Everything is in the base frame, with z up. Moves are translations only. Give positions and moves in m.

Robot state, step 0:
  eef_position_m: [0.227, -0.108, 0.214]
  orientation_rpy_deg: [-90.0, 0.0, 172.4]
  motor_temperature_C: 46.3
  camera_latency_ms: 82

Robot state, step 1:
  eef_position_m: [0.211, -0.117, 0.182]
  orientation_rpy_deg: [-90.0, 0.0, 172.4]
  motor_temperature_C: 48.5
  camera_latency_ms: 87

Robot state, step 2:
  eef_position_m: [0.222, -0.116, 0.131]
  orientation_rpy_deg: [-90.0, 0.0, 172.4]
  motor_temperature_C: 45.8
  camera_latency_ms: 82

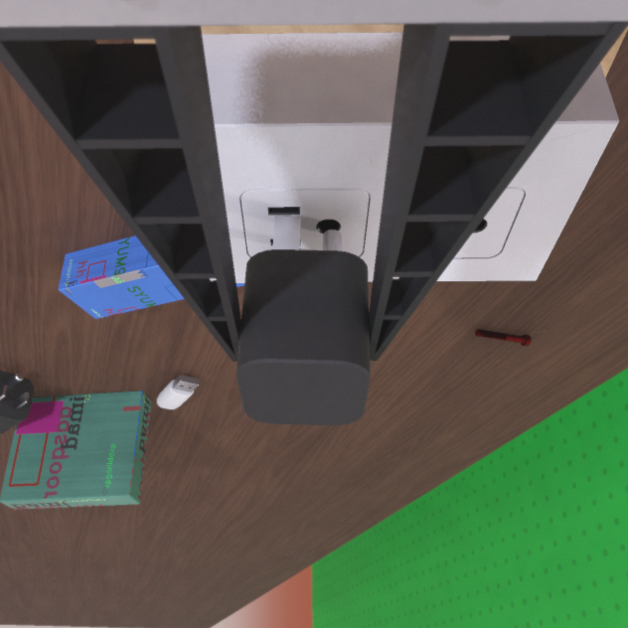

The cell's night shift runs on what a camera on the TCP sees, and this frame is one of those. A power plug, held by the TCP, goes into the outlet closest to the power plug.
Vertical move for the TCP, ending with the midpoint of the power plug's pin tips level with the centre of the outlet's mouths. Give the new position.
[0.222, -0.116, 0.130]
